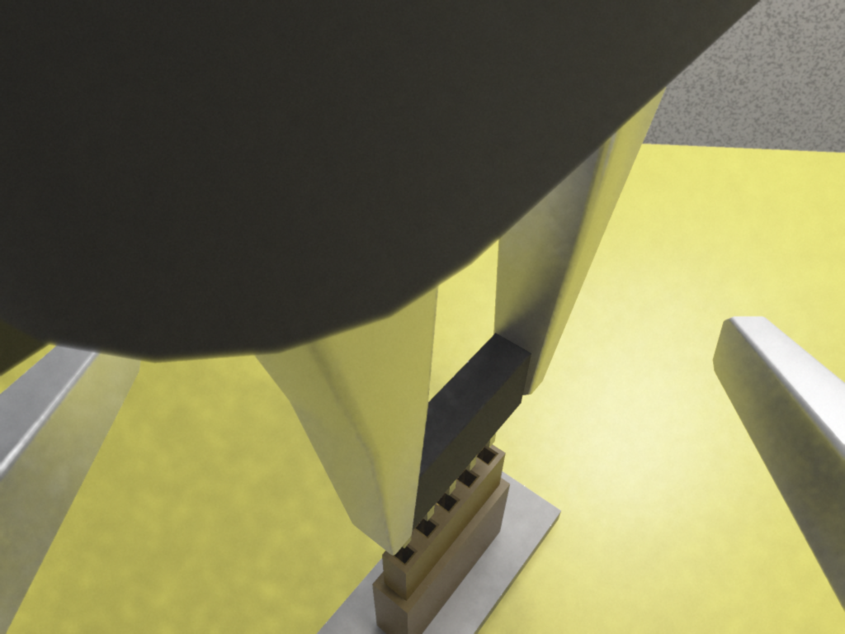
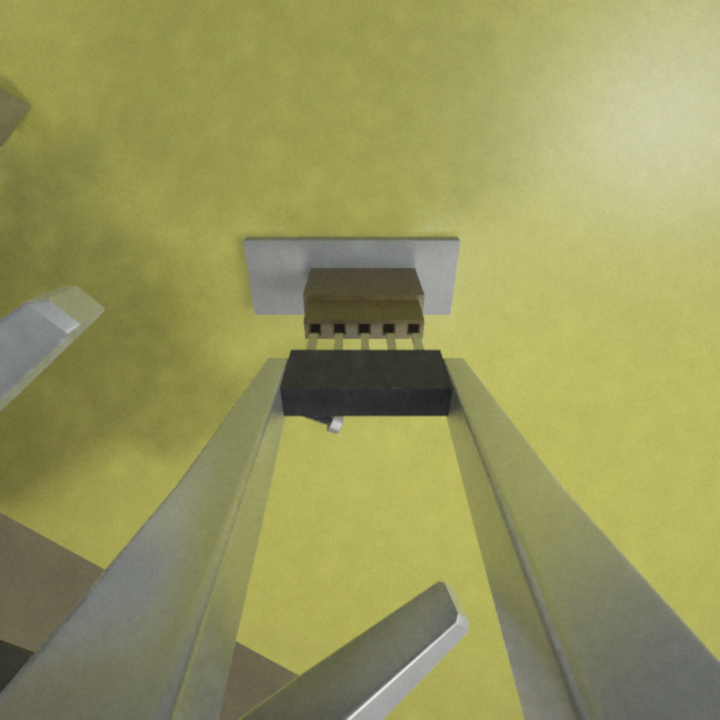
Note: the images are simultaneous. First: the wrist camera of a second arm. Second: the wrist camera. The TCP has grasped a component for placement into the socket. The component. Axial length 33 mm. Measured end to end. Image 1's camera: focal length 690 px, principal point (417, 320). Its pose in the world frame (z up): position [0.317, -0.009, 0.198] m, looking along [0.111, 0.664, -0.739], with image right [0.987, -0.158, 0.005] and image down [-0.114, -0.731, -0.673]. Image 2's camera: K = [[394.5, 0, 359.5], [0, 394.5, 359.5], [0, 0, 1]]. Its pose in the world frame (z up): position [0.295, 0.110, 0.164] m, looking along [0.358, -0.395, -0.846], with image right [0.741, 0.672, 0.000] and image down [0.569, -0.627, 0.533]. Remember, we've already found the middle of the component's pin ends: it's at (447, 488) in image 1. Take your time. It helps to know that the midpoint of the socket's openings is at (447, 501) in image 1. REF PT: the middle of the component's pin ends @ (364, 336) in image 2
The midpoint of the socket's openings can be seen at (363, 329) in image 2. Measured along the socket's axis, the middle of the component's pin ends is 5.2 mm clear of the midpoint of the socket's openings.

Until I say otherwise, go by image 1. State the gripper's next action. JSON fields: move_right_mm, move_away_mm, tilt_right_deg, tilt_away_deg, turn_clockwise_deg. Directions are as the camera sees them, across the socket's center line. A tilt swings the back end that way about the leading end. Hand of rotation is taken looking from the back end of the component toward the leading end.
{"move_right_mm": 0.0, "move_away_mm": -0.3, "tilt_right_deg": 0, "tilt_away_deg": 0, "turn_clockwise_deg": 0}
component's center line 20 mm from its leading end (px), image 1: (451, 441)
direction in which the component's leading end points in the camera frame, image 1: [-0.01, 0.67, 0.74]
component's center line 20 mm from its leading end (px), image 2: (365, 372)
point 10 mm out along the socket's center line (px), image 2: (364, 345)
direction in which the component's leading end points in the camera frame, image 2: [0.00, -0.53, 0.84]
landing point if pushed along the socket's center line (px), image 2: (364, 329)
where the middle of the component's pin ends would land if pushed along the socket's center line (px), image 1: (447, 499)

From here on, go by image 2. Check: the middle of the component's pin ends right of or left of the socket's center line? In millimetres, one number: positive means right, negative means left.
0
